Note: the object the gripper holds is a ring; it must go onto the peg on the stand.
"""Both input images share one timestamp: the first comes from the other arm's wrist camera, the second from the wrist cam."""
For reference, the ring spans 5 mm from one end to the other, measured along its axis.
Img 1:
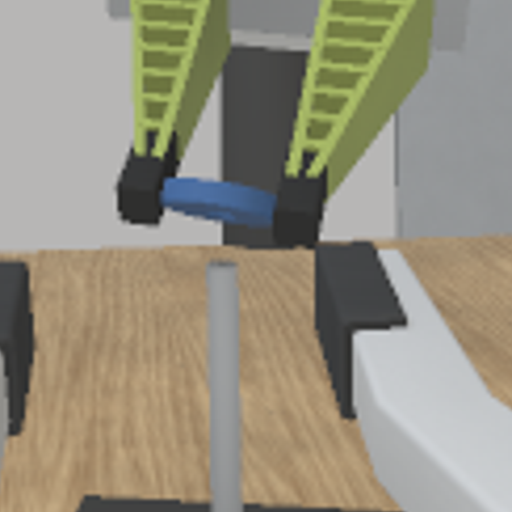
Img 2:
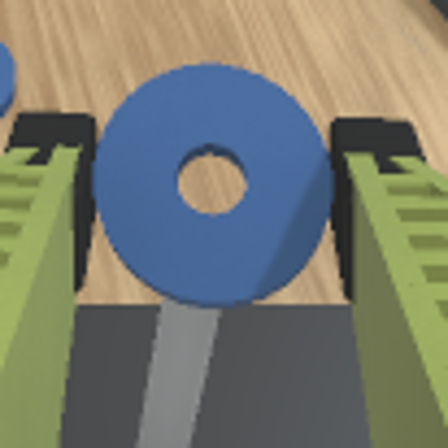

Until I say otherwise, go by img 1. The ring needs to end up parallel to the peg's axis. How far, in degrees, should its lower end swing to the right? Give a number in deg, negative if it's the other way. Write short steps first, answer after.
Lower end at [217, 214]
10 mm back along its center line: [225, 164]
If it were straight, that would be at [216, 163]
The difference has a component of 8.3 px to the right
At about 5.0 px/mm, that's 8.3 / 5.0 = 1.7 mm
Its tail end leans asin(1.7 / 10) = 10° that way, so its lower end points to the left
=> 10
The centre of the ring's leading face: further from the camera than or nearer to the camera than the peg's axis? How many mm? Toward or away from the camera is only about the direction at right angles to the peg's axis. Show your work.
Img 1: lower end at [217, 214], peg at [221, 262]
Img 2: lower end at [211, 189], peg at [199, 261]
Let g be the gap along the axis, d the offset away from img 1's camera, and s the offset to the right in img 1
s ≈ -0.6 mm
In img 1 it looks 9.4 mm out along the axis: 0.97 g + 0.23 d = 9.4
In img 2 it looks 7.1 mm out along the axis: 0.5 g - 0.81 d - 0.31 s = 7.1
Solving: g = 10.2 mm, d = -2.2 mm
=> 2.2 mm nearer
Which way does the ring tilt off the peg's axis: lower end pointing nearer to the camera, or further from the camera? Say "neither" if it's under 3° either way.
nearer
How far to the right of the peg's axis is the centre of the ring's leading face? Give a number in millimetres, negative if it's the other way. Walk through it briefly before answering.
Lower end at [217, 214], peg at [221, 262]
Gap along the axis ≈ 10.2 mm
Pushed straight on, it lands at [218, 265]
Its miss has a component of 3.0 px to the left
Scale that way ≈ 4.99 px/mm
Offset = 3.0 / 4.99 = 0.6 mm
=> -0.6
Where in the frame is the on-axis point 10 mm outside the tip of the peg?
[220, 212]
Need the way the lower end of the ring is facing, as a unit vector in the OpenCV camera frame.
[-0.17, 0.95, -0.27]
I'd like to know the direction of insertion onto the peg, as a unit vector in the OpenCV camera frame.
[0.02, 1.00, 0.03]
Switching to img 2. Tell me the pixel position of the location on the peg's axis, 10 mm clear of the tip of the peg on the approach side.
[209, 210]
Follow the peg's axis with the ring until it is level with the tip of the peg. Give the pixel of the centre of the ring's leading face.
[201, 241]
